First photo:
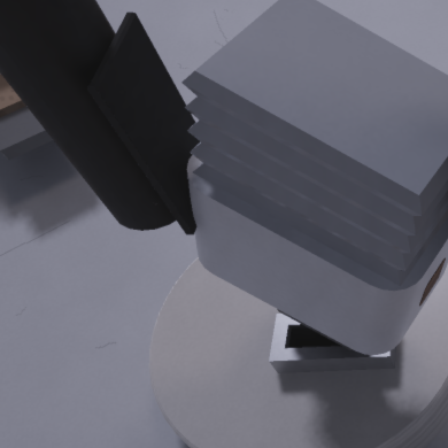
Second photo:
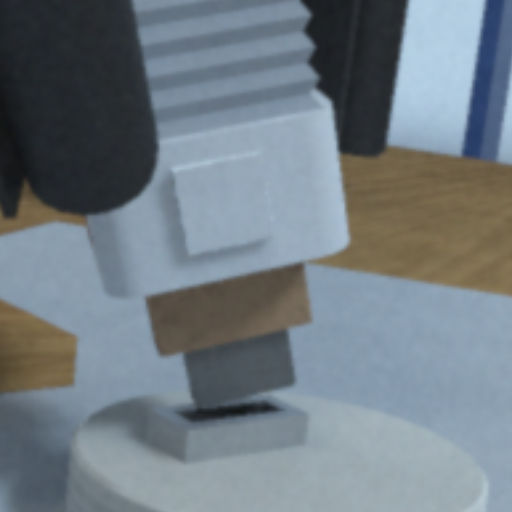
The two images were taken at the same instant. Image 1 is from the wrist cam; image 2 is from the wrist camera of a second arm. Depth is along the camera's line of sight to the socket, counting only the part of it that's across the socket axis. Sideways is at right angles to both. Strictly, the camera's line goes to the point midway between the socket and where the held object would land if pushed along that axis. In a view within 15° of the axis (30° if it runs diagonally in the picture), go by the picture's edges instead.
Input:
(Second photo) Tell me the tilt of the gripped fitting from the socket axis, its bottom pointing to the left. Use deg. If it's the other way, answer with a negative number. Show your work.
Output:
Bottom at (244, 392)
50 mm back along its center line: (192, 102)
If it were straight, that would be at (279, 92)
The difference has a component of 83.5 px to the left
At about 6.5 px/mm, that's 83.5 / 6.5 = 12.8 mm
Its rear end leans asin(12.8 / 50) = 15° that way, so its bottom points to the right
So: -15
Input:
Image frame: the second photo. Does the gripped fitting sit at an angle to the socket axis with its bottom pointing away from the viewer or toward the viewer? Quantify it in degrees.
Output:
Away, 12 degrees
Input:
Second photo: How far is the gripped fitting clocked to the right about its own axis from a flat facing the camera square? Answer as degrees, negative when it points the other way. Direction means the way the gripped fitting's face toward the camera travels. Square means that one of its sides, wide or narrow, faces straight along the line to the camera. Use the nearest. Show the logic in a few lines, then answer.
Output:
Across its bottom, its midline runs from (196, 404) to (291, 381)
Square to the camera, that would run from (195, 401) to (292, 384)
So it's rolled about 7° to the right
So: 7
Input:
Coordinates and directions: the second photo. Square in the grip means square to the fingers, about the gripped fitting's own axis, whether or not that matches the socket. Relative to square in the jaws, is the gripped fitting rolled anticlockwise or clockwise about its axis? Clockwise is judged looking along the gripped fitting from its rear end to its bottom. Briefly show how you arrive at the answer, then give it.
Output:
Across its bottom, its midline runs from (196, 404) to (291, 381)
Square in the fingers, that would run from (202, 411) to (284, 374)
So it's rolled about 21° clockwise
So: Clockwise
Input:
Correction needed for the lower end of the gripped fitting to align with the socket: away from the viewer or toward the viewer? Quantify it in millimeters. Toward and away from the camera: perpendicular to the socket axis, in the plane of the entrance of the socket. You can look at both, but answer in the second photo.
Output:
Toward, 0.7 mm
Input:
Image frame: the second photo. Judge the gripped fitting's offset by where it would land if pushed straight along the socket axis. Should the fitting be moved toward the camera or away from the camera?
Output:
toward the camera
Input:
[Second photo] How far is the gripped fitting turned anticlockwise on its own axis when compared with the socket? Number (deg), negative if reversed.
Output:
-25
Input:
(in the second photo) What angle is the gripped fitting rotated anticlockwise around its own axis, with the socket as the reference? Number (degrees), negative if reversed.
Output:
-25
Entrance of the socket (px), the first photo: (332, 334)
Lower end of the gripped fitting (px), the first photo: (319, 324)
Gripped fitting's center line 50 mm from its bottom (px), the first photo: (340, 172)
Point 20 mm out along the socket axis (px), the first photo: (305, 284)
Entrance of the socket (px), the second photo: (230, 411)
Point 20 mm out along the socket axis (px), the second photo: (243, 295)
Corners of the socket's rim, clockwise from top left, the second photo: (177, 412), (265, 402), (281, 409), (193, 421)
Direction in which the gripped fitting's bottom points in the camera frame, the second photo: [0.12, 0.89, 0.43]
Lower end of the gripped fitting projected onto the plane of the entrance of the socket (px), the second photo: (242, 411)
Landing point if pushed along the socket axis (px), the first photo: (323, 332)
